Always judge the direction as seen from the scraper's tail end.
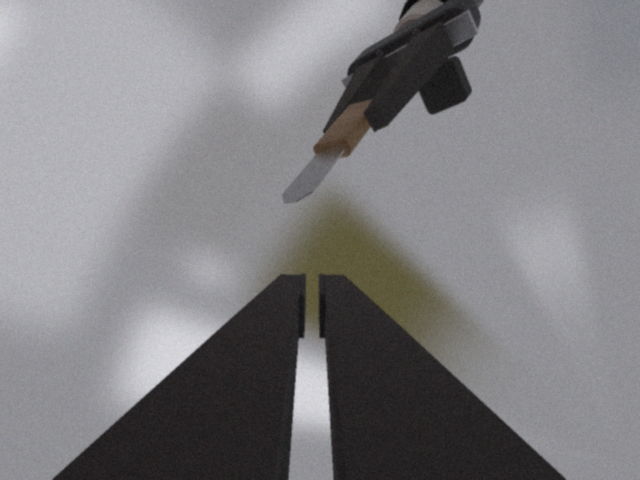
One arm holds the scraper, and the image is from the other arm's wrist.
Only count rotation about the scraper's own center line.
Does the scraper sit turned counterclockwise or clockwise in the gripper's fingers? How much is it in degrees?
Counterclockwise, 12 deg
